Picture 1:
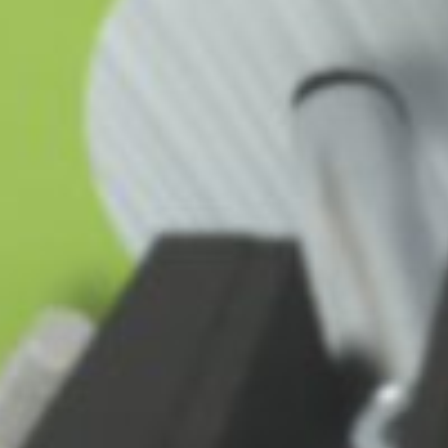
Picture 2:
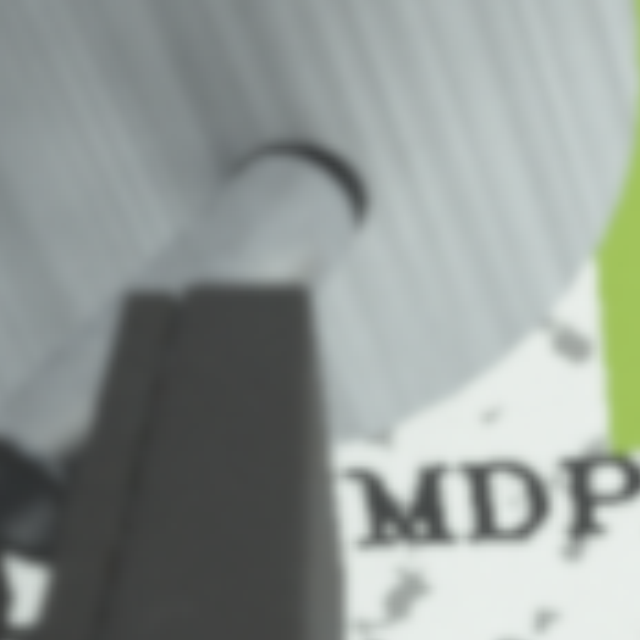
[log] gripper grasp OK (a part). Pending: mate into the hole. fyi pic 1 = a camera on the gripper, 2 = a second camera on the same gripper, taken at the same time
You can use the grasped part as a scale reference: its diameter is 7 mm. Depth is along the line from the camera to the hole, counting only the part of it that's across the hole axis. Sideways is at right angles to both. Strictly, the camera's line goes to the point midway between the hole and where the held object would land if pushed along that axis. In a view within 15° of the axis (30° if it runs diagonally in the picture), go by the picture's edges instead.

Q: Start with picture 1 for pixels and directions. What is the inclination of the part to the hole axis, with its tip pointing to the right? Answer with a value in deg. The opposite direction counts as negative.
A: -21

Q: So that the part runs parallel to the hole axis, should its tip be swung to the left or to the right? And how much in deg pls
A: Right, 21°

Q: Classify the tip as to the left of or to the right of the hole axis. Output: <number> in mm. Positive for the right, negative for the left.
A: 0
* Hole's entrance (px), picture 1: (349, 113)
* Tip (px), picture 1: (345, 128)
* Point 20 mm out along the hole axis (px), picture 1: (262, 354)
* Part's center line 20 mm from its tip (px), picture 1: (405, 370)
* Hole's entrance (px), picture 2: (299, 199)
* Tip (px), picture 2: (294, 215)
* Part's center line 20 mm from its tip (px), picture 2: (71, 448)
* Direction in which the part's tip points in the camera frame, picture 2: [0.36, -0.46, 0.81]
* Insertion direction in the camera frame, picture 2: [0.00, -0.55, 0.83]
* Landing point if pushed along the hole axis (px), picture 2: (298, 199)
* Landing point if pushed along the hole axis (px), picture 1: (350, 113)
